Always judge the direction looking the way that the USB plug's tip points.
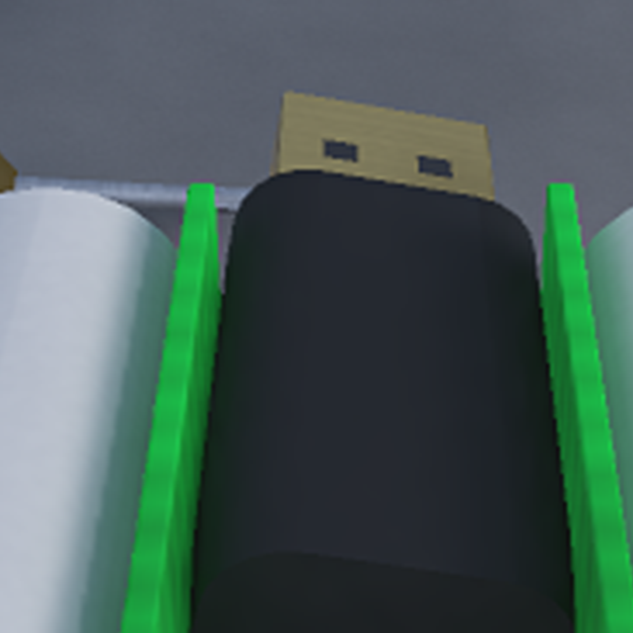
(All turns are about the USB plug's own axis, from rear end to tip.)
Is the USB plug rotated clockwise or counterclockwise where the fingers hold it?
clockwise
